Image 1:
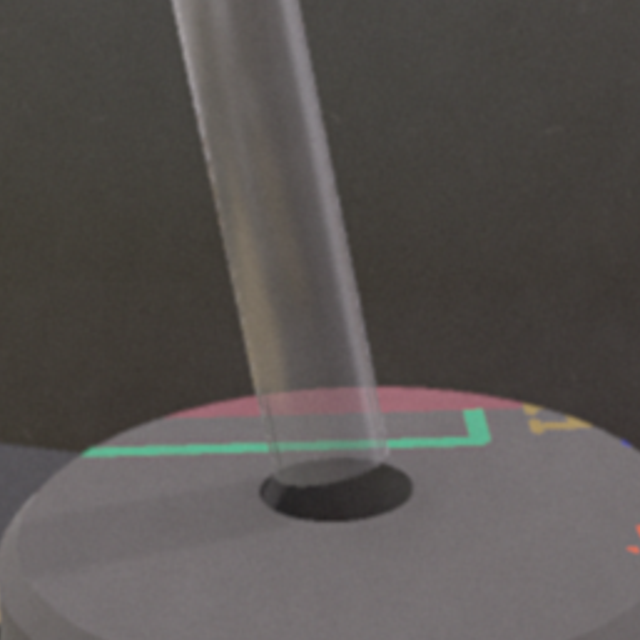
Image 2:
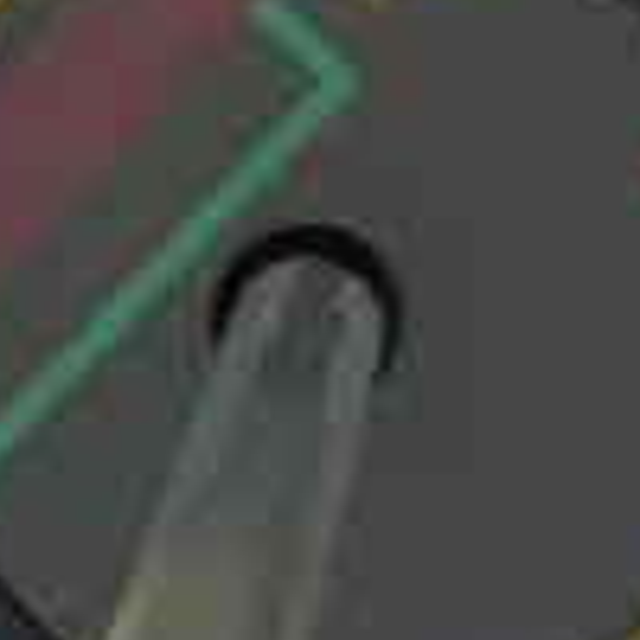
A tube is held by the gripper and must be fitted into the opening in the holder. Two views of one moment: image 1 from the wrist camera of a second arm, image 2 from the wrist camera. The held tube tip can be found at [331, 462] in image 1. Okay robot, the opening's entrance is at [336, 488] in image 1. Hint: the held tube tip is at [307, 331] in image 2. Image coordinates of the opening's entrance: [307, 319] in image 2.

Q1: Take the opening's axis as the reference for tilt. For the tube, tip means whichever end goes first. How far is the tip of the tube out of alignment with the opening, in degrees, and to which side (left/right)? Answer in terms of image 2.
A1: 10 degrees, right
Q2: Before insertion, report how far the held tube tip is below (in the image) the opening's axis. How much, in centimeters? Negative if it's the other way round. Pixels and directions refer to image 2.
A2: 0.02
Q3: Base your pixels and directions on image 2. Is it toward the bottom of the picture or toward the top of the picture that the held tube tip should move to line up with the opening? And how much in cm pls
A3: up, 0.02 cm
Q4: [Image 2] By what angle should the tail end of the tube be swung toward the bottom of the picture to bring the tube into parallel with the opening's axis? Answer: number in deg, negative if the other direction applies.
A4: -4
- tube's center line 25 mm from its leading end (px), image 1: [257, 106]
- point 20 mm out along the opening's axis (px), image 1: [329, 205]
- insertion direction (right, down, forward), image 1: [0.02, 0.98, 0.18]
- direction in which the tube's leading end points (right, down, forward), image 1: [0.19, 0.98, 0.10]
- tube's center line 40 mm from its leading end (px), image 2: [229, 581]
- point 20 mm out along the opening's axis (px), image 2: [346, 401]
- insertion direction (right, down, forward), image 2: [0.00, -0.06, 1.00]
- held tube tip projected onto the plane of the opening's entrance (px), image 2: [303, 324]
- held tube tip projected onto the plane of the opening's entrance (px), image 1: [332, 488]
